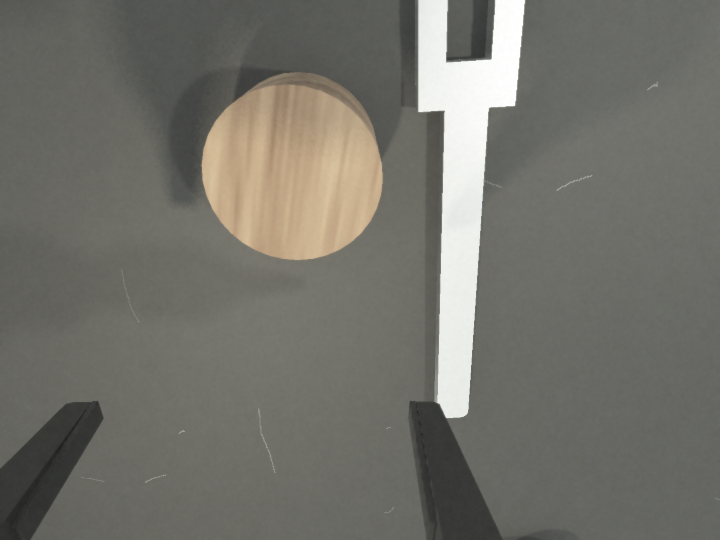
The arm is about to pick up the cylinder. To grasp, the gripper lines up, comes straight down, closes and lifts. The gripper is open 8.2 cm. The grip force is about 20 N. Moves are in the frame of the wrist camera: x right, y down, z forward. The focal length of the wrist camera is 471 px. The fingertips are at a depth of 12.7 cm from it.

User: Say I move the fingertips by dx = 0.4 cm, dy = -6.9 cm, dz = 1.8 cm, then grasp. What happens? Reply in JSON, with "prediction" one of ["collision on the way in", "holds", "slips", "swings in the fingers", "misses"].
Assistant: {"prediction": "holds"}

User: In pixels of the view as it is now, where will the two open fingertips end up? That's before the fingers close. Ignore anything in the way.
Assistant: [148, 163] and [417, 167]
